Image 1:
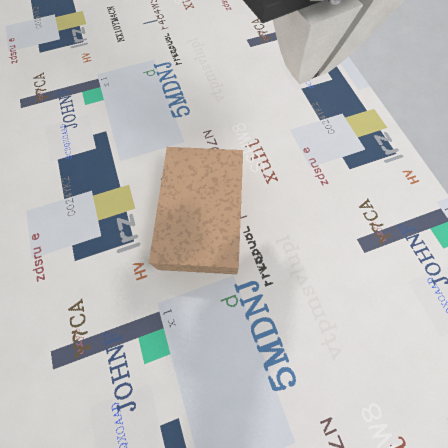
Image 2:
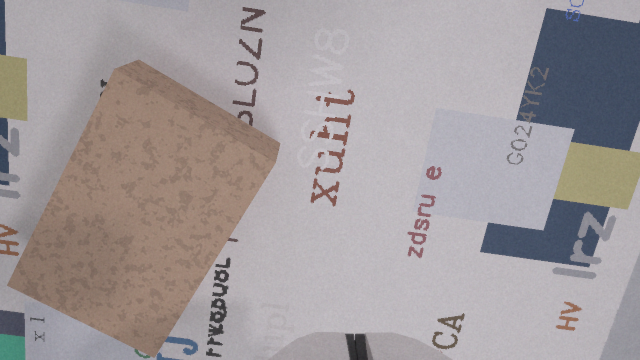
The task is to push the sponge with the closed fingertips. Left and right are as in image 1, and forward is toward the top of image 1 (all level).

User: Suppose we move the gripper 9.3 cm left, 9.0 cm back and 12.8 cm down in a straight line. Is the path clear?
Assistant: No
